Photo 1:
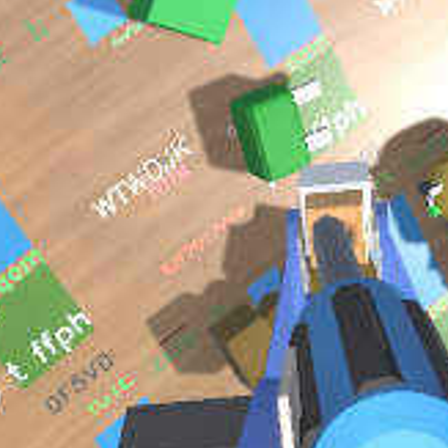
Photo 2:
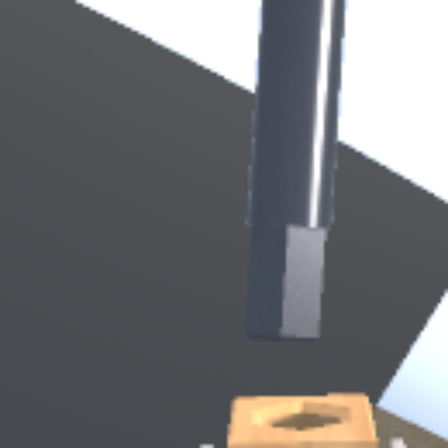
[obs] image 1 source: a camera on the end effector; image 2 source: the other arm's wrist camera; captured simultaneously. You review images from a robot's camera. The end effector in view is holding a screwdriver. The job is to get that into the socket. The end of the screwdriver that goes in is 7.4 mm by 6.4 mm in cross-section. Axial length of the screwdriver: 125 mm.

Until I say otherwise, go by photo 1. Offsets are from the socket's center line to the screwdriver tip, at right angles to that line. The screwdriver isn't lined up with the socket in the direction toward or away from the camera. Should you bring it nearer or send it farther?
Farther
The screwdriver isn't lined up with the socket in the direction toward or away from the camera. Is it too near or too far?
Too near
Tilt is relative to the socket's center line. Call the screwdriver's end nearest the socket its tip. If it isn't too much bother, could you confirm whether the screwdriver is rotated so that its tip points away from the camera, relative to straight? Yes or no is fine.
Yes
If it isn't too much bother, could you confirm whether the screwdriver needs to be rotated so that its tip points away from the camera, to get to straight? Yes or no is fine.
No
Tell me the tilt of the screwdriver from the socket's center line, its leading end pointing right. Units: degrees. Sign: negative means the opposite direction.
-4
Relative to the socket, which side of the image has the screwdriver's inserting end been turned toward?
Left
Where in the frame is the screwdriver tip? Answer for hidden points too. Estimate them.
(327, 231)
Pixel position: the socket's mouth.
(337, 237)
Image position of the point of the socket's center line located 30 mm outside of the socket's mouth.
(336, 300)
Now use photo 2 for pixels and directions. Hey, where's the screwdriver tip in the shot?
(281, 339)
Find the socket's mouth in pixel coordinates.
(301, 414)
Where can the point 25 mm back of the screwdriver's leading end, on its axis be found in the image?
(299, 60)
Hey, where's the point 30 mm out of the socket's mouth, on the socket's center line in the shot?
(292, 66)
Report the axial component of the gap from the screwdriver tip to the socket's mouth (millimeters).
6 mm
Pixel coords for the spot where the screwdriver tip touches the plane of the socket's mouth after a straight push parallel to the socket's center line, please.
(283, 403)
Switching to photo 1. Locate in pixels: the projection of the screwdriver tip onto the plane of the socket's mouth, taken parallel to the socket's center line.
(327, 220)
